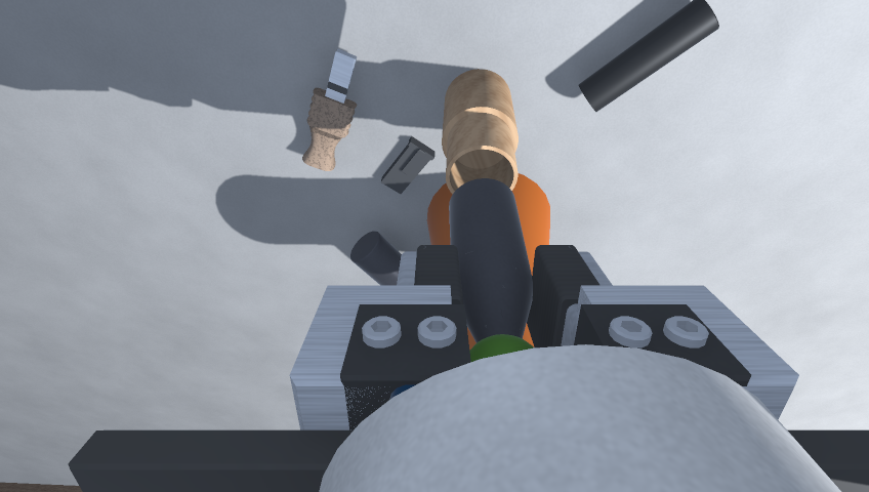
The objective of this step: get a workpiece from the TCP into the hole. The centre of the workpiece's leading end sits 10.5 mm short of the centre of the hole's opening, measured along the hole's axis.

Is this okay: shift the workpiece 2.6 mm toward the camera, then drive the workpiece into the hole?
No. Swing the workpiece's back end 3 degrees left, pivoting on its leading end. Then make that move, and guide it straight in.
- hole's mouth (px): (481, 177)
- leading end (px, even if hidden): (481, 204)
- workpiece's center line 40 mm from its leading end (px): (495, 311)
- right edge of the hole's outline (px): (513, 175)
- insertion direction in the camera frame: [0.05, -0.69, 0.72]
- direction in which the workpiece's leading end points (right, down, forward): [0.00, -0.70, 0.72]
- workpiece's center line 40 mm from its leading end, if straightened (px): (487, 311)
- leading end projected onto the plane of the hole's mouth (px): (480, 184)
